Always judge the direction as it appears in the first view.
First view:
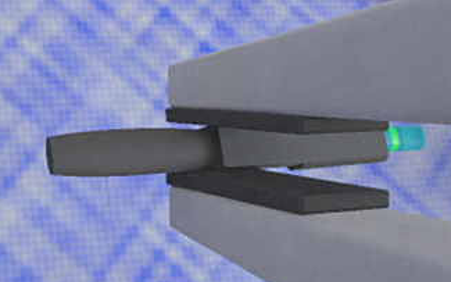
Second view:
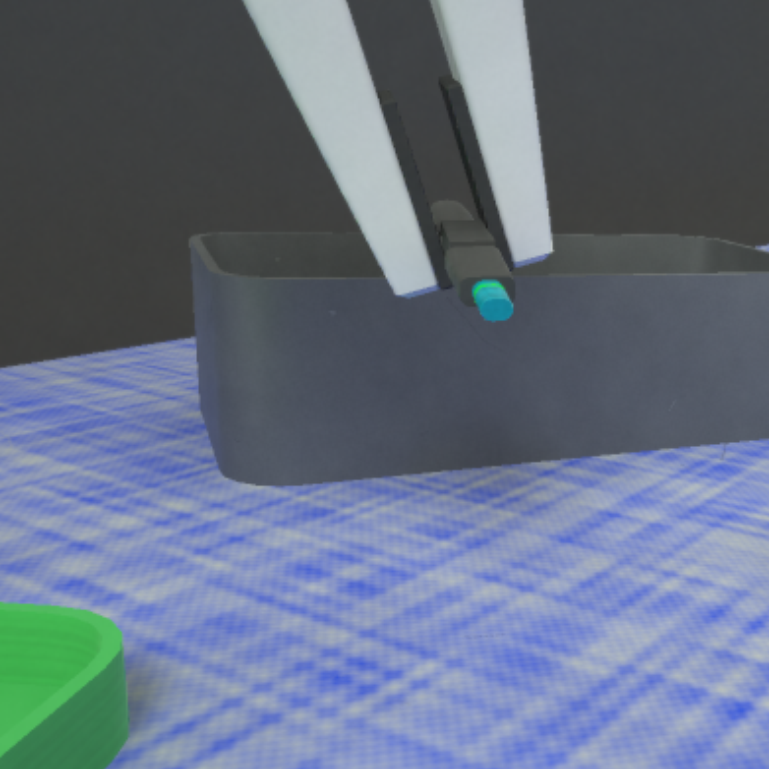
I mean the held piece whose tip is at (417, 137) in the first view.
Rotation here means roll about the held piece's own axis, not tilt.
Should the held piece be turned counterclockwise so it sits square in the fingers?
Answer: no
